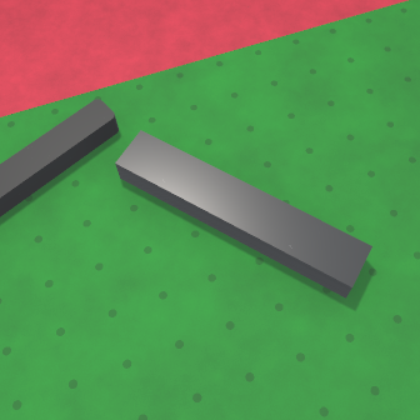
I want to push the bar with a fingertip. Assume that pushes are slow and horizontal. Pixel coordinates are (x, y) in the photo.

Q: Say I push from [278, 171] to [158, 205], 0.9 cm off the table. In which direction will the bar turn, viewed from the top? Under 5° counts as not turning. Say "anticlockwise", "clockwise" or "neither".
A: anticlockwise
